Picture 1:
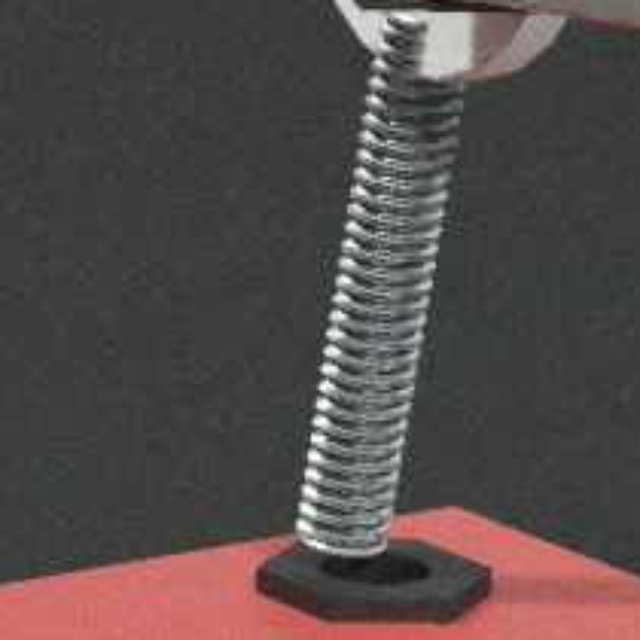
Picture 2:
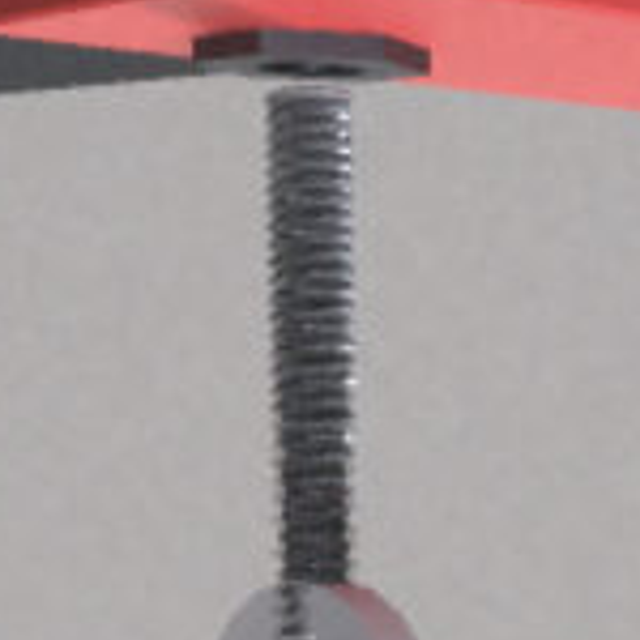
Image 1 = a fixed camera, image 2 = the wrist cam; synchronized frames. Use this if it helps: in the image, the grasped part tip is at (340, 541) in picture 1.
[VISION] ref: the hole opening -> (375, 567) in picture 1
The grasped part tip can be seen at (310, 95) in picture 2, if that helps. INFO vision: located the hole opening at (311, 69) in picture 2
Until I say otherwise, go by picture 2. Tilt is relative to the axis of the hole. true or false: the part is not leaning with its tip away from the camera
false

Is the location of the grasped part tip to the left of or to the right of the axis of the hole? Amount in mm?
0.0 mm

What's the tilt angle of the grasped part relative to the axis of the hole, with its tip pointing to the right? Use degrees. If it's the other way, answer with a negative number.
-3

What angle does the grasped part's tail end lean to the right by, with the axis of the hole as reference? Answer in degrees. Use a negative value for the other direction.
+3

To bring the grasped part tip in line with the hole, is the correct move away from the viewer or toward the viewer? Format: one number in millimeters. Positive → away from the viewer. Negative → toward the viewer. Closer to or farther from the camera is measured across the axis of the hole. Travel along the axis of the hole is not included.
-2.3

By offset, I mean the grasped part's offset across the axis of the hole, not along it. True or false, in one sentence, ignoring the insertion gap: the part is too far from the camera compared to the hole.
True, it is too far from the camera.
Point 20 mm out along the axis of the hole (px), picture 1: (391, 255)
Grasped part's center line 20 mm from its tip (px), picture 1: (391, 239)
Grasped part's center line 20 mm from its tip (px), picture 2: (313, 409)
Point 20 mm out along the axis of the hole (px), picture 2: (301, 389)
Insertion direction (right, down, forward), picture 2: [0.04, -1.00, -0.07]
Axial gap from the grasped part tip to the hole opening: 1.4 mm
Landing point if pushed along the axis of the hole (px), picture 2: (310, 73)
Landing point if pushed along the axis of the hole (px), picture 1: (339, 562)
